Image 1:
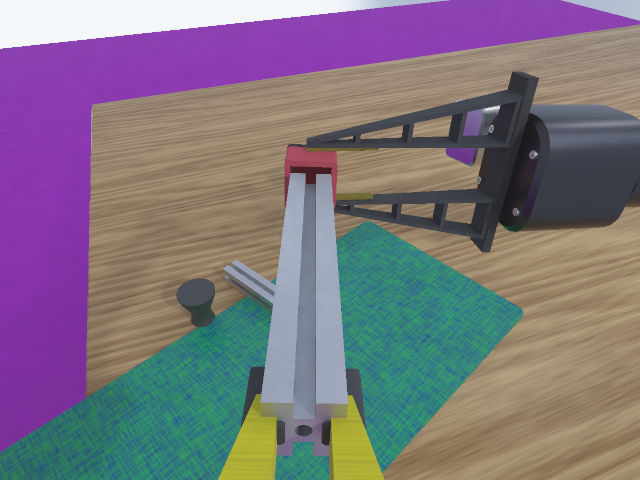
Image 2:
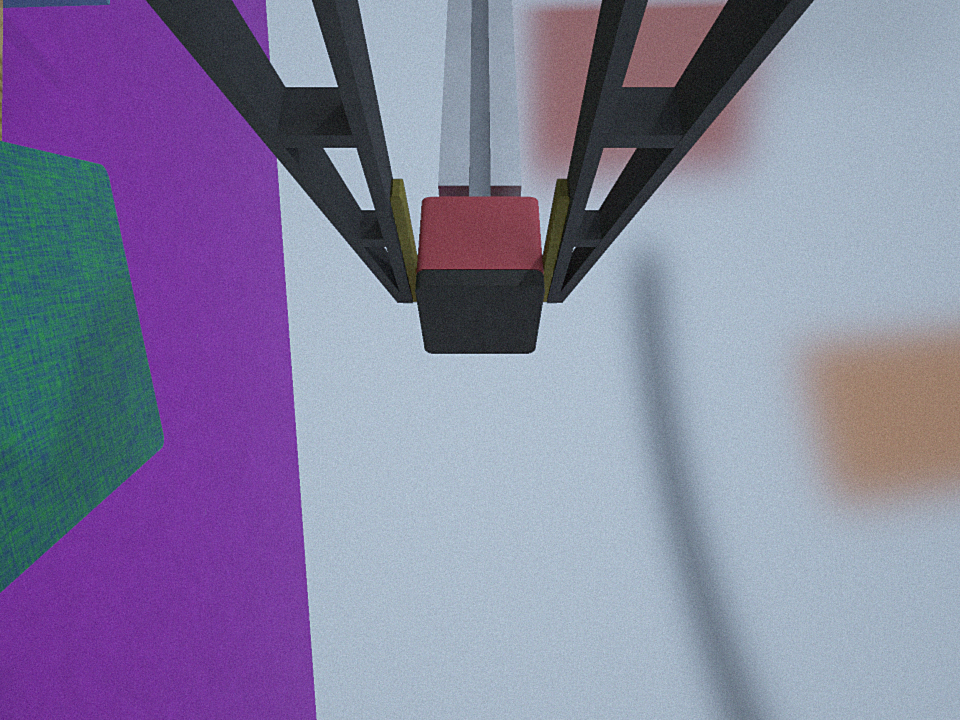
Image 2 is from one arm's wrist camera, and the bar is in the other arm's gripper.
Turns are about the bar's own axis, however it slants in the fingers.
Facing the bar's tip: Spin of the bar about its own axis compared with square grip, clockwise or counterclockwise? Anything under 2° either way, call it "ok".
ok

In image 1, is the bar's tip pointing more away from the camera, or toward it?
Away
